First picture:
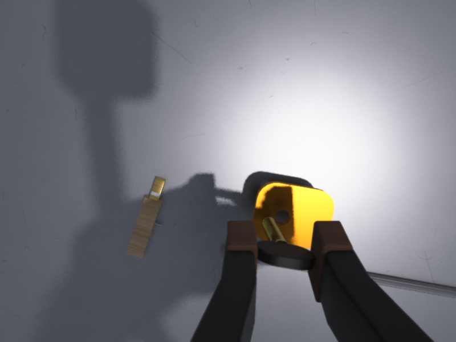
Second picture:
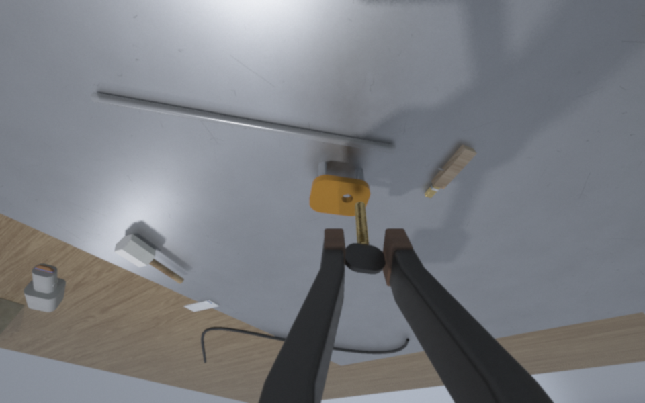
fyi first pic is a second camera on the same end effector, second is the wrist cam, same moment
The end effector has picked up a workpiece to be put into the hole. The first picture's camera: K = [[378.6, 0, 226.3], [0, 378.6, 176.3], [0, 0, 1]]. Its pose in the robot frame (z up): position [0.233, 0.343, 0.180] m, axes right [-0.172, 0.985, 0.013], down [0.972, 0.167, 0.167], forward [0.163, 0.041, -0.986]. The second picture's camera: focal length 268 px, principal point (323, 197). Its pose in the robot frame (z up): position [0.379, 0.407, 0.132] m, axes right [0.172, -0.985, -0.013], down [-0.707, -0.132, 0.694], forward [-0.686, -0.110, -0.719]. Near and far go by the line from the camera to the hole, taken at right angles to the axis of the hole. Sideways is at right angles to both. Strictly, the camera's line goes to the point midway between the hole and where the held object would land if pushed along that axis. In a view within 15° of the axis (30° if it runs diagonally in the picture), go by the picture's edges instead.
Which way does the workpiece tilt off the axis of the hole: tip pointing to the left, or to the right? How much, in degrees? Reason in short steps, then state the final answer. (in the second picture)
Tip at (359, 204)
30 mm back along its center line: (363, 248)
If it were straight, that would be at (365, 249)
The difference has a component of 1.6 px to the left
At about 2.08 px/mm, that's 1.6 / 2.08 = 0.8 mm
Its back end leans asin(0.8 / 30) = 2° that way, so its tip points to the right
Answer: right, 2°
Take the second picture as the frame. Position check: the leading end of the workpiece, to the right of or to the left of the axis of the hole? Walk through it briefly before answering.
Tip at (359, 204), hole at (347, 198)
Gap along the axis ≈ 5.9 mm
Pushed straight in, it lands at (359, 197)
Its miss has a component of 11.7 px to the right
Scale that way ≈ 1.72 px/mm
Offset = 11.7 / 1.72 = 6.8 mm
Answer: right
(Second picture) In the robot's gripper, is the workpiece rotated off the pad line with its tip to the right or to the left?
right
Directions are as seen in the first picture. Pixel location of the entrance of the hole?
(282, 217)
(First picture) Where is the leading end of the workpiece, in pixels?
(268, 223)
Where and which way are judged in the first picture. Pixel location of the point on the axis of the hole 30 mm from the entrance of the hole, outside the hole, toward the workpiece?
(295, 240)
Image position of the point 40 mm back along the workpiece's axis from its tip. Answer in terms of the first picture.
(287, 260)
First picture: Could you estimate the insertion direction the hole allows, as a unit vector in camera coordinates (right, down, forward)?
[-0.01, -0.17, 0.99]
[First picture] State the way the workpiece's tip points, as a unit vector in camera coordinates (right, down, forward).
[-0.04, -0.17, 0.99]
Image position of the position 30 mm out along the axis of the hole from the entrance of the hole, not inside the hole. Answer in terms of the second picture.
(350, 240)
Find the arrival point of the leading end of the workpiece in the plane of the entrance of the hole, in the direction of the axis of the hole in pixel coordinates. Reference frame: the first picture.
(267, 219)
